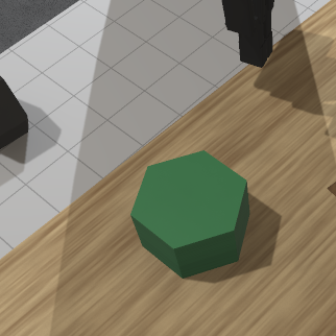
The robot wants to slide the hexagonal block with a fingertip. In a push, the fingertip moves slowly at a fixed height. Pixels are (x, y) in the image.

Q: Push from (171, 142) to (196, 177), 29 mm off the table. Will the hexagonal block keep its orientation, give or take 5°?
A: No
